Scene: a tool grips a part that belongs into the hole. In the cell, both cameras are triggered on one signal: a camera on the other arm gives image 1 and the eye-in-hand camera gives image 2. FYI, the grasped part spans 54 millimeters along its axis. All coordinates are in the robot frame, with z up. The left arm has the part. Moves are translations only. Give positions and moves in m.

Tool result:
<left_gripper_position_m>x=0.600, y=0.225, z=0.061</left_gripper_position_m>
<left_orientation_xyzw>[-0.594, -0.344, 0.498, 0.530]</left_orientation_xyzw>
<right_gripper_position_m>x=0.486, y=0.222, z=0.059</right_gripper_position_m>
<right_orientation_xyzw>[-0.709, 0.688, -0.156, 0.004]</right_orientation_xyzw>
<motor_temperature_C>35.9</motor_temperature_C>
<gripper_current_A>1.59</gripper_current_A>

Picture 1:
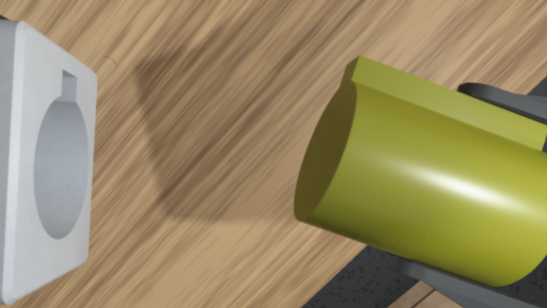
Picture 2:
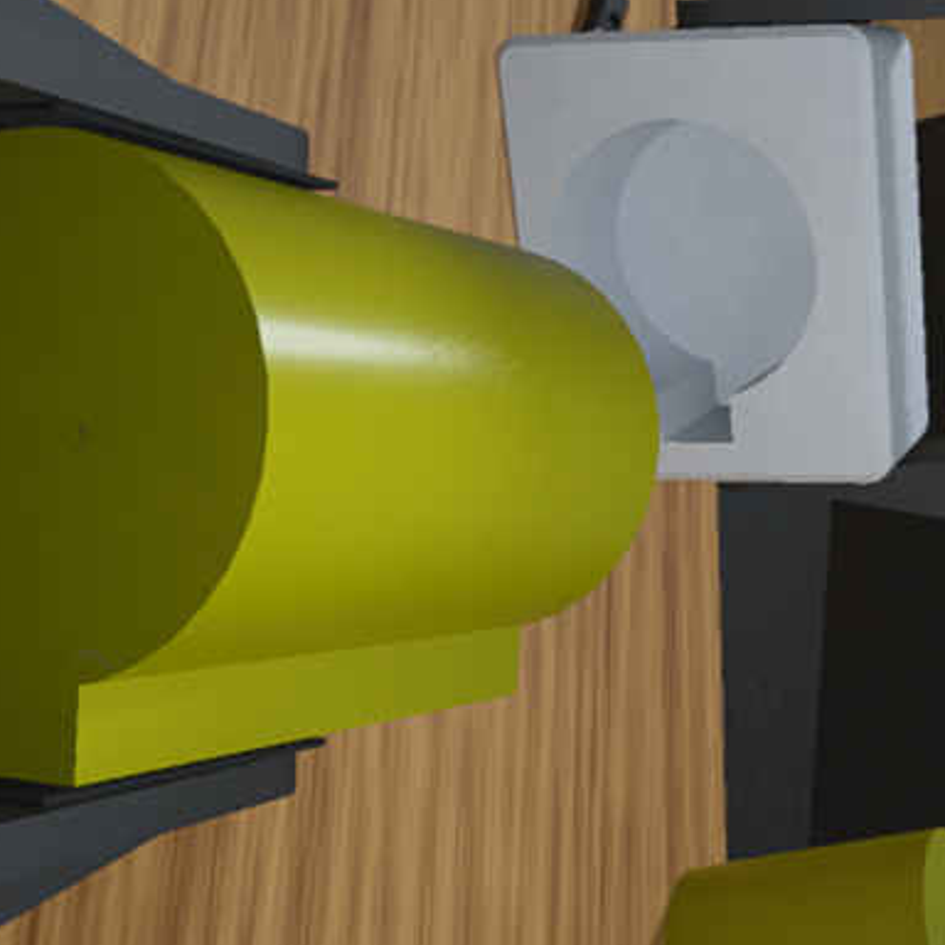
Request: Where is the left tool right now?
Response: x=0.600, y=0.225, z=0.061
